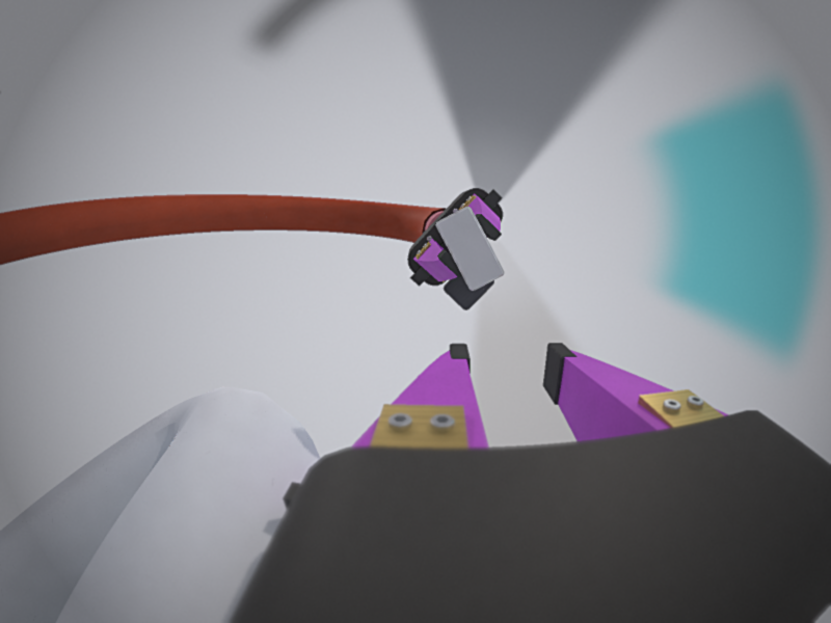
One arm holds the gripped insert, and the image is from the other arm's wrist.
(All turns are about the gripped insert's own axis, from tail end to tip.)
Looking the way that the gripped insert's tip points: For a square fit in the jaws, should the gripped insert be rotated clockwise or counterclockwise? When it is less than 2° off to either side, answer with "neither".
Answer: Clockwise
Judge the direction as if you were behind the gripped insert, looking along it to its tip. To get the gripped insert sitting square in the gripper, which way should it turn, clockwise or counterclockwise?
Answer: Clockwise
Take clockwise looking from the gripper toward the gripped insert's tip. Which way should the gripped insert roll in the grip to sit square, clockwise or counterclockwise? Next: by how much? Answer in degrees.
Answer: 19° clockwise
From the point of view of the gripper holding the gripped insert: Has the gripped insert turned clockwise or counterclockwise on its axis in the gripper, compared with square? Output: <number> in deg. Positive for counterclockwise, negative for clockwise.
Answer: 19
